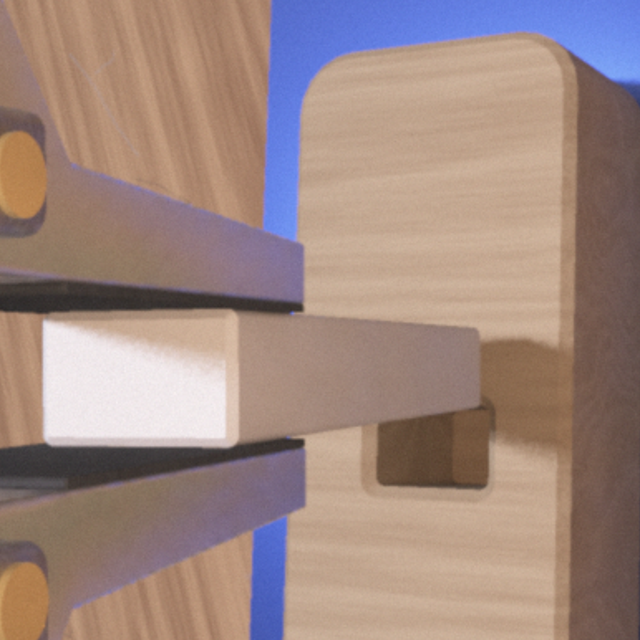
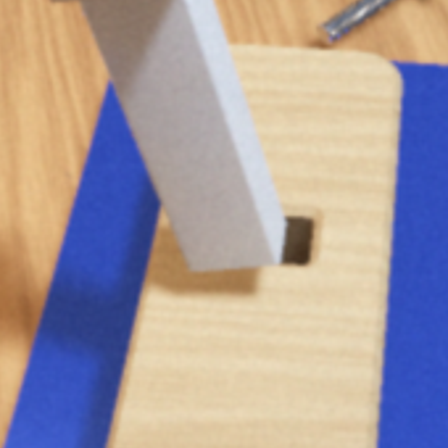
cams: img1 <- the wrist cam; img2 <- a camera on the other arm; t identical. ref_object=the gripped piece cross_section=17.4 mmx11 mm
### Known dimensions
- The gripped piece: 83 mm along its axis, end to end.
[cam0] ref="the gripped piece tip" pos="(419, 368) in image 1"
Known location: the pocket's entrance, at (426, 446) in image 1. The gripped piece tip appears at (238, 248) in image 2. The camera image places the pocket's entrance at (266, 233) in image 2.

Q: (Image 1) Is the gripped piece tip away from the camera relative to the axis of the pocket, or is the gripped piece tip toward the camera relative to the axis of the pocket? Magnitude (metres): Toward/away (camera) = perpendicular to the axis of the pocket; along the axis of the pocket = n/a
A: toward, 0.003 m
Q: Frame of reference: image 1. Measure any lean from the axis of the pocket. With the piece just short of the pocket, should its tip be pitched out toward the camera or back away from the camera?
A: Out toward the camera
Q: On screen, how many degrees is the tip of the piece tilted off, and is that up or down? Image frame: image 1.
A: 3°, up
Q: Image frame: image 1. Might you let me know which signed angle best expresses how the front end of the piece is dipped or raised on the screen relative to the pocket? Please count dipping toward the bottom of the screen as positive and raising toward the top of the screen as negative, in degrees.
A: -3°
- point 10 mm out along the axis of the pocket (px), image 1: (392, 446)
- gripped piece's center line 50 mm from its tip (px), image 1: (285, 373)
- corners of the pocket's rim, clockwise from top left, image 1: (372, 404), (485, 405), (483, 490), (370, 485)
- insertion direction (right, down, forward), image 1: [0.46, 0.08, 0.88]
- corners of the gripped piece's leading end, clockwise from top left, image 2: (201, 232), (282, 225), (276, 264), (193, 271)
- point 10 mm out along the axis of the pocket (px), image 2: (264, 201)
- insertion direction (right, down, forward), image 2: [-0.06, 0.72, 0.69]
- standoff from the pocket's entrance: 0.009 m
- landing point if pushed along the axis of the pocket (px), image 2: (240, 277)
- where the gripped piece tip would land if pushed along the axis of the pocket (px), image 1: (450, 371)
